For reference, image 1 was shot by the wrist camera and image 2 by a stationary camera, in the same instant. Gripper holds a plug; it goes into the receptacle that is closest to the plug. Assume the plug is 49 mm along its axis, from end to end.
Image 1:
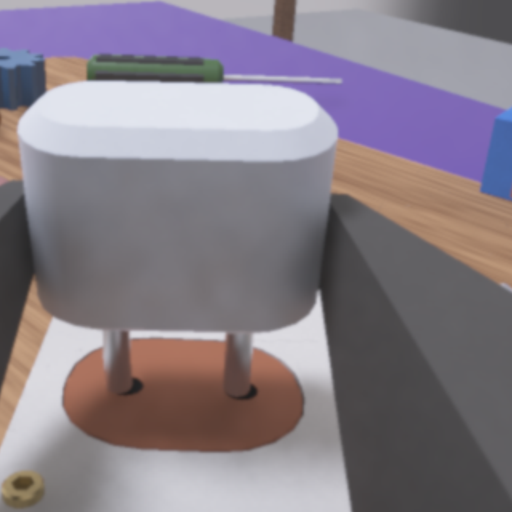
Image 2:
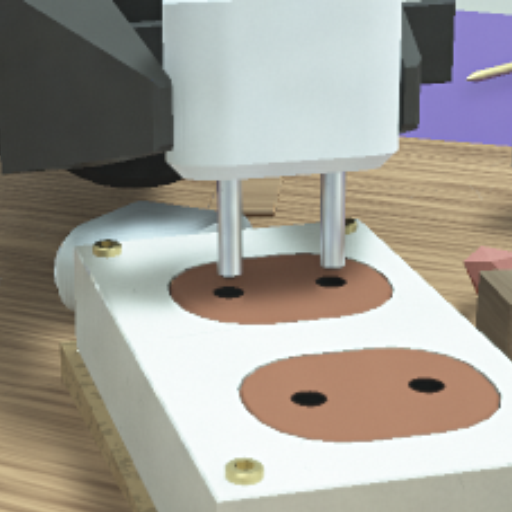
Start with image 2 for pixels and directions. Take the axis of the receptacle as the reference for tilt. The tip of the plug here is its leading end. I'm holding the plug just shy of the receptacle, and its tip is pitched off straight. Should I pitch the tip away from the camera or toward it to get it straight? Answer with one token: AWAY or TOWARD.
AWAY

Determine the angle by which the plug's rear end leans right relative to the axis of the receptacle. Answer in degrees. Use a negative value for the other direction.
-2.3

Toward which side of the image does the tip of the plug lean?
Right

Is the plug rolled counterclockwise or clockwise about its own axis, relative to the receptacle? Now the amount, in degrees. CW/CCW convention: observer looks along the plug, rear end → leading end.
0.0°

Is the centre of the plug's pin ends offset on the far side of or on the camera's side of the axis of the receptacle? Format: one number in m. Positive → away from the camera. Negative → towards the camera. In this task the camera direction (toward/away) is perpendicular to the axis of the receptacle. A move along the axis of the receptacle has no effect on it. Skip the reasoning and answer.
0.0027
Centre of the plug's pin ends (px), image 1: (177, 387)
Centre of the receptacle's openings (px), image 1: (183, 387)
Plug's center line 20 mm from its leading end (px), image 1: (177, 288)
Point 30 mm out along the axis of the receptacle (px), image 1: (190, 219)
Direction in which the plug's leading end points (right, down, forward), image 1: [-0.02, 0.86, 0.51]
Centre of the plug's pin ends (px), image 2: (281, 272)
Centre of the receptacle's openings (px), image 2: (279, 287)
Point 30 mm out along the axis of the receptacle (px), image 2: (286, 119)
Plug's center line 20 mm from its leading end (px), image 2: (281, 158)
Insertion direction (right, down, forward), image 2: [0.03, 0.86, 0.51]
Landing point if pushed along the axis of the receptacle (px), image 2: (281, 281)
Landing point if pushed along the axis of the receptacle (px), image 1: (177, 396)
